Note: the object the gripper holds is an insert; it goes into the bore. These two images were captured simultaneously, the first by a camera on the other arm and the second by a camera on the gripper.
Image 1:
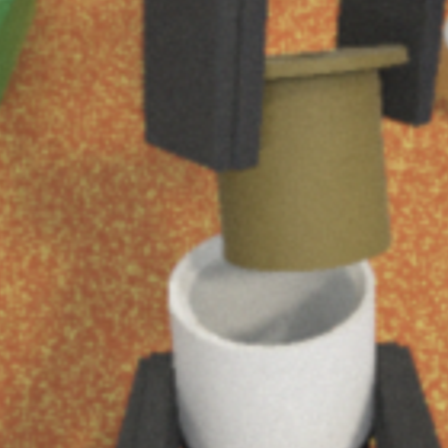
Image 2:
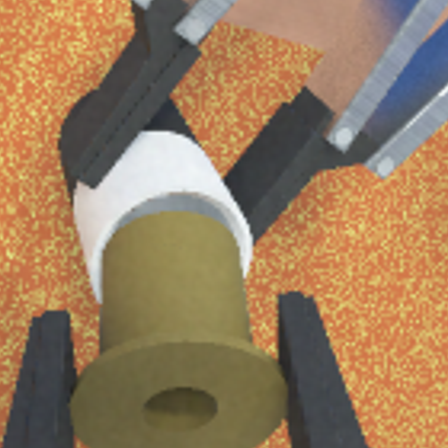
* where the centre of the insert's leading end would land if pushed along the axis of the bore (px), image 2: (161, 235)
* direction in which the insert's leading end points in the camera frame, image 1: [0.08, 1.00, 0.01]
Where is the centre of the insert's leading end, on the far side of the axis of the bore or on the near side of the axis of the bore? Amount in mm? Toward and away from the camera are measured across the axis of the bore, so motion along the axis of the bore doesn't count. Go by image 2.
7.1 mm to the near side
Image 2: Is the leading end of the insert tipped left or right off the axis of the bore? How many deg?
15 degrees right
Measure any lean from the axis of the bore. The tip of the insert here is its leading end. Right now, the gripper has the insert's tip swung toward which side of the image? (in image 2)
Right
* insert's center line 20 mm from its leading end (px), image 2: (176, 346)
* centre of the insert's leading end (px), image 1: (307, 247)
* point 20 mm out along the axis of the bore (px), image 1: (268, 181)
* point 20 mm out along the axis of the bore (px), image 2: (196, 318)
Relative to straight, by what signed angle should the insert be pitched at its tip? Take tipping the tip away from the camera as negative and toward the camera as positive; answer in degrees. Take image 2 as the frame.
-13°
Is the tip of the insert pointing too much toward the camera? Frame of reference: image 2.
Yes
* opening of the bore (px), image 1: (271, 281)
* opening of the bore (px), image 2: (172, 260)
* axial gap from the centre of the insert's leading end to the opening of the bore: 9.1 mm
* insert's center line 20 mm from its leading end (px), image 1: (297, 129)
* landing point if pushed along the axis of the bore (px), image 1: (308, 292)
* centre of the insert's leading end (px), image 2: (171, 259)
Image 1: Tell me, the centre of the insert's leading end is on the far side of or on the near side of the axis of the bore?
near side
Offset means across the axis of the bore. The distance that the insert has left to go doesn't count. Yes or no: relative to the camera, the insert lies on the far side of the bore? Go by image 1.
No
